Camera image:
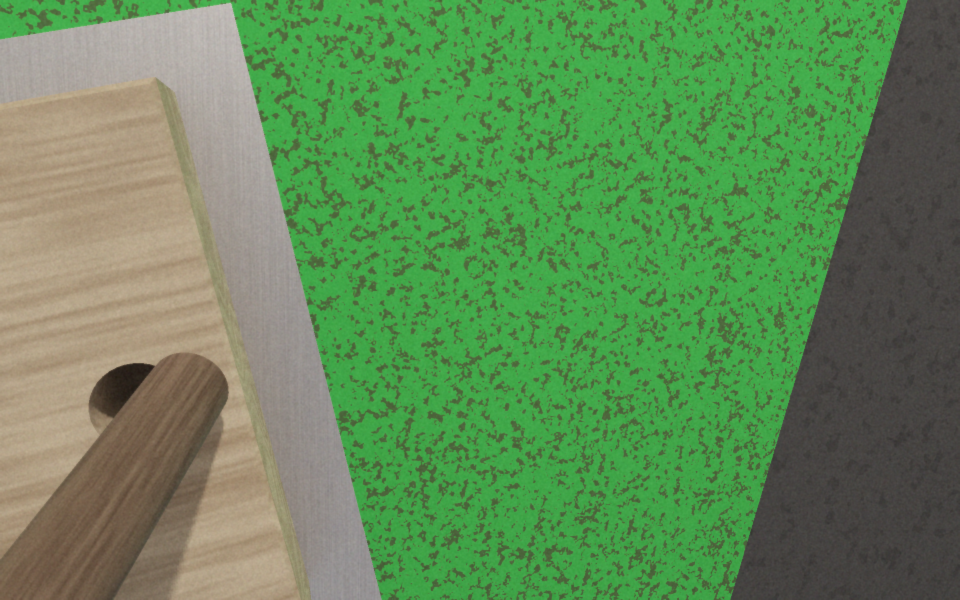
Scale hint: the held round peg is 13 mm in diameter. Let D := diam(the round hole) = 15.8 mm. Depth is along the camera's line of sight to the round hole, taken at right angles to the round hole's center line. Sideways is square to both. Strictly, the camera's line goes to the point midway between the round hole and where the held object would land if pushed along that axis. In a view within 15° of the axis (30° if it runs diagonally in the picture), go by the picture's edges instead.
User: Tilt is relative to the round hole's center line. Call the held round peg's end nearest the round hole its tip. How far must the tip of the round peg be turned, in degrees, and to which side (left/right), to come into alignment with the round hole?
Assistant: 9 degrees, left
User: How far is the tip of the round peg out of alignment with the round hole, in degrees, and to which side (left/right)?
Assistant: 9 degrees, right
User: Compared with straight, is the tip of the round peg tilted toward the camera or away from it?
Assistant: The tip is tilted 18° toward the camera.
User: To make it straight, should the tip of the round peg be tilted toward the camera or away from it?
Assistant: The tip should be tilted 18° away from the camera.
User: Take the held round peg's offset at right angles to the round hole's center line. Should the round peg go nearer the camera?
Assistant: No
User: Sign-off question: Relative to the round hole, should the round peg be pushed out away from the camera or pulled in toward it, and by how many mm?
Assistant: Out away from the camera, 8.1 mm
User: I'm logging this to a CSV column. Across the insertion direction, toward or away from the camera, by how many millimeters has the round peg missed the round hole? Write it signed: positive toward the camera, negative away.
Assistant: 8.1
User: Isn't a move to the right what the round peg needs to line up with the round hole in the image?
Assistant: No
